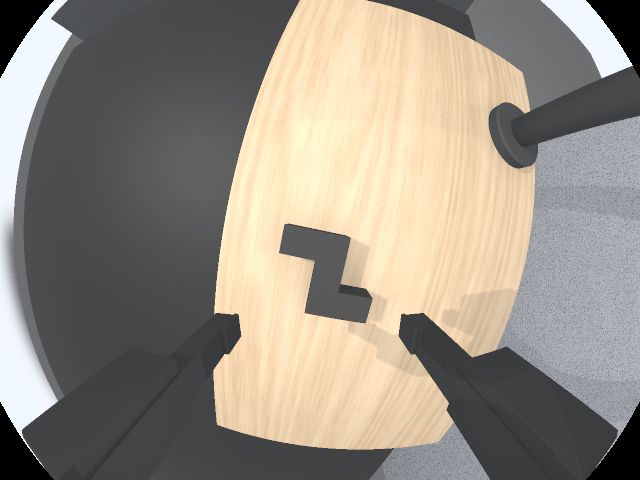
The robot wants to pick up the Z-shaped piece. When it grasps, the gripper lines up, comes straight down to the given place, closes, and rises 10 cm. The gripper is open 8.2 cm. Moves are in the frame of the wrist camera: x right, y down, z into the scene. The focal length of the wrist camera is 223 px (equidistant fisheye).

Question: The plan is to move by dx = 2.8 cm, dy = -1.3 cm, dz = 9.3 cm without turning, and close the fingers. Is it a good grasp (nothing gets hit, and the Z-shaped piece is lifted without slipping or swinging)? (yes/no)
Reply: yes

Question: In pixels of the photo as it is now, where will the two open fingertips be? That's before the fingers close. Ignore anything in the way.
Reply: (305, 274) and (394, 273)

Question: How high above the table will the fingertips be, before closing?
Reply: 1.6 cm

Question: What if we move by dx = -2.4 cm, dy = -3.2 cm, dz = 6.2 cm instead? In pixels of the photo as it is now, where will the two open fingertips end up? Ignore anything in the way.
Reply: (237, 254) and (343, 255)

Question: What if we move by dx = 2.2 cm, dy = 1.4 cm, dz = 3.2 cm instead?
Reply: (291, 329) and (412, 324)

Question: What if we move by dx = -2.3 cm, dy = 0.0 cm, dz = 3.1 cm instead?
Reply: (224, 305) and (348, 309)

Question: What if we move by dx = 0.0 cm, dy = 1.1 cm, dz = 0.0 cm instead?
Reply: (242, 344) and (397, 344)
